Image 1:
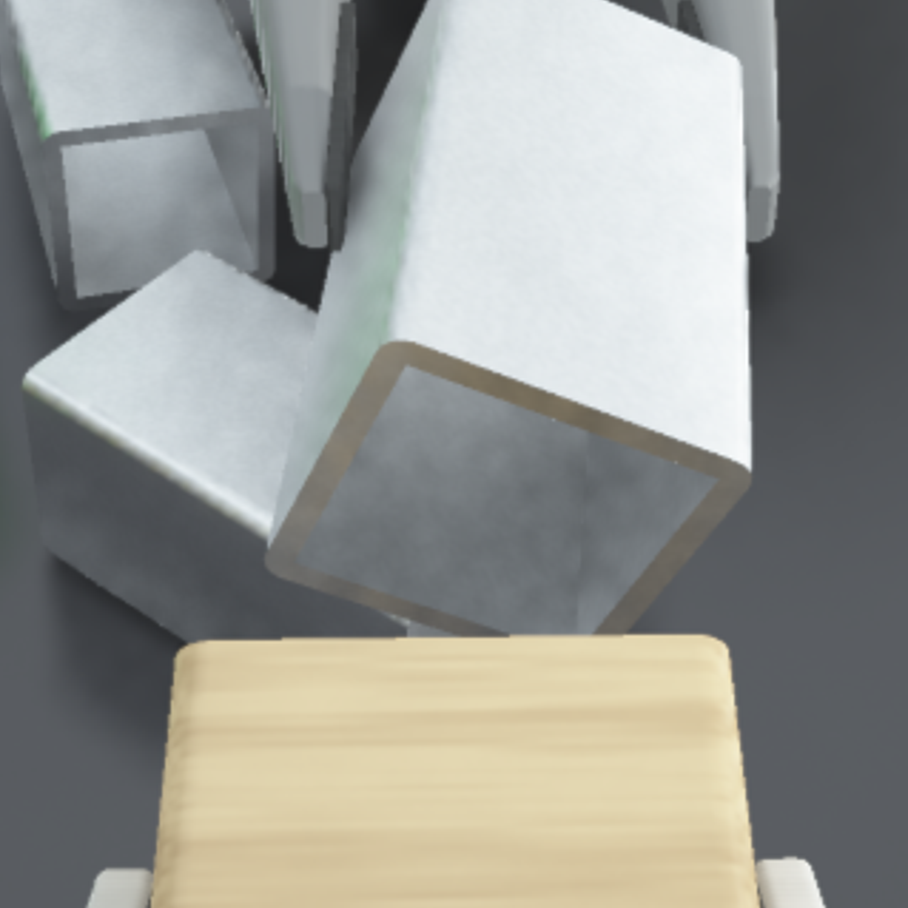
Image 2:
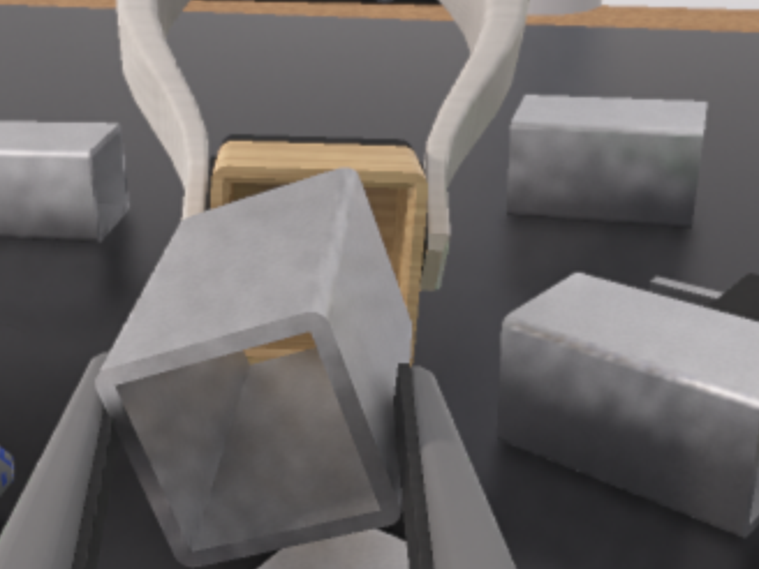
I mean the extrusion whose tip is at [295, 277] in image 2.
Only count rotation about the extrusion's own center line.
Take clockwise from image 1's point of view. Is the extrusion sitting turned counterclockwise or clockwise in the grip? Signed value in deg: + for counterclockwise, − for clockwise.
-22.8
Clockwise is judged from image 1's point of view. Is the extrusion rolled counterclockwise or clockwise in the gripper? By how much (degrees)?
22.8° clockwise
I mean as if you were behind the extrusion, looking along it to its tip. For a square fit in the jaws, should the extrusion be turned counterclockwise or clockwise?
clockwise
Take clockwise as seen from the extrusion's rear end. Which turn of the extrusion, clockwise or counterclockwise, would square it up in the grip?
clockwise
